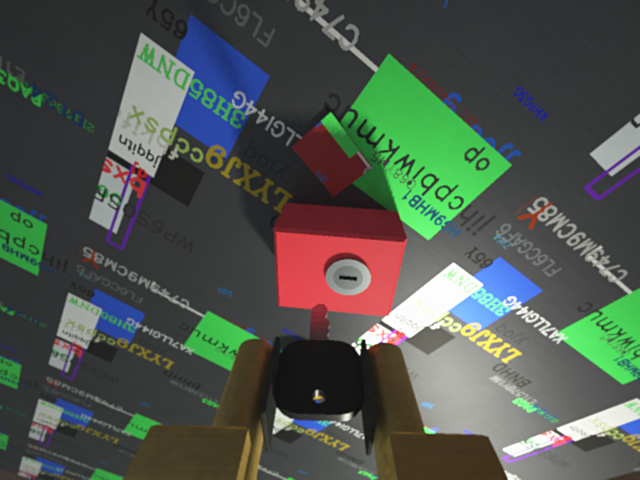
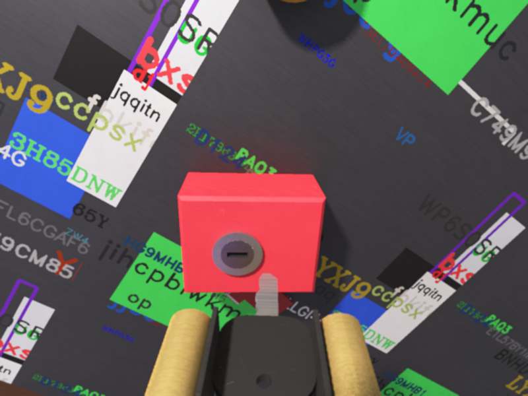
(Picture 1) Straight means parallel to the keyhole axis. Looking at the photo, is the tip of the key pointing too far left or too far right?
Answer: It's pointing too far left.

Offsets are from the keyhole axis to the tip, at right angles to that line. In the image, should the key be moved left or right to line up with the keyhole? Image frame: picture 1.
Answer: Right

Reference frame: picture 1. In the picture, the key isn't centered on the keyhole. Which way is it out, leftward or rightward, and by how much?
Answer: Leftward, 11.1 mm

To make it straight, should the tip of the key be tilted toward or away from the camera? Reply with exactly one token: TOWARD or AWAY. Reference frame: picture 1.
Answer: TOWARD

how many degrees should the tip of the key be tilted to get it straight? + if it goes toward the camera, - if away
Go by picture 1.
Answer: +3.9°

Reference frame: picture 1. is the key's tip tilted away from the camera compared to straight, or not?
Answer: yes

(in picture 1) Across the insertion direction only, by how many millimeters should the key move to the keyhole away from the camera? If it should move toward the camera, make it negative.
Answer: -2.5 mm

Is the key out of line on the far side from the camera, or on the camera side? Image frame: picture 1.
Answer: On the far side from the camera, 2.5 mm.
